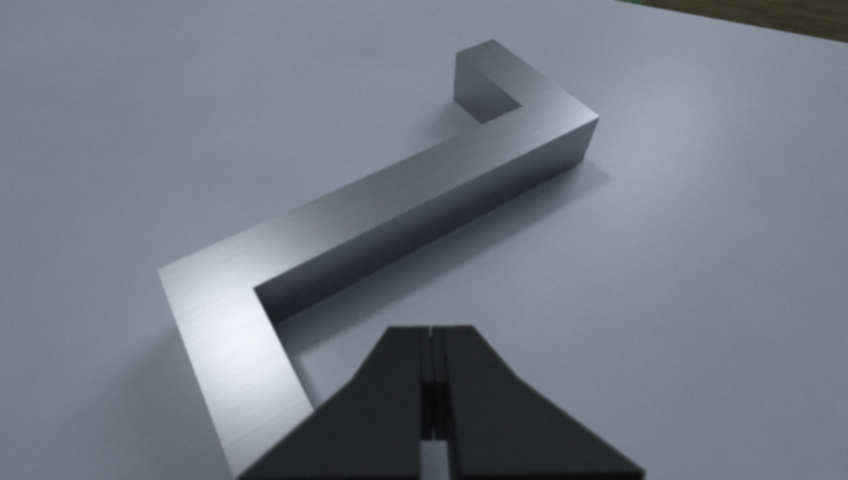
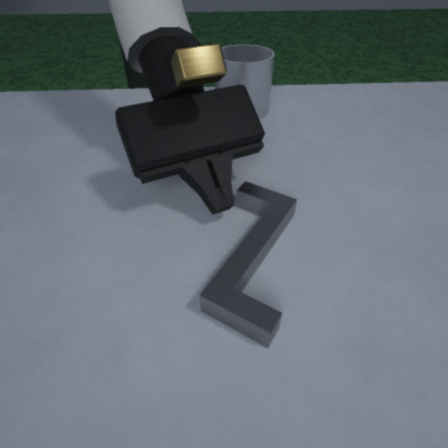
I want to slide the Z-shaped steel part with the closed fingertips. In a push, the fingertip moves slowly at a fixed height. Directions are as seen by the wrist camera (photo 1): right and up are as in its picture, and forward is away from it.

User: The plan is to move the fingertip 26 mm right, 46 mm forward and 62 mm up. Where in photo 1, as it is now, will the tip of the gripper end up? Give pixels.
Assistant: [506, 131]

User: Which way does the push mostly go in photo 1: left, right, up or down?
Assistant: up

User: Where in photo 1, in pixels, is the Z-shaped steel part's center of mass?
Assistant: [410, 206]

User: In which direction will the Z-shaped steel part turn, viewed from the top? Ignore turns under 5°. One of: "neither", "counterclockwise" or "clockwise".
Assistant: counterclockwise

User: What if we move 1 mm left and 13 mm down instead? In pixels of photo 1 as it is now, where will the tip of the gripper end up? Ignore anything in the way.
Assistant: [427, 407]

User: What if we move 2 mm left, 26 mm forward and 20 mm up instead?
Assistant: [423, 259]
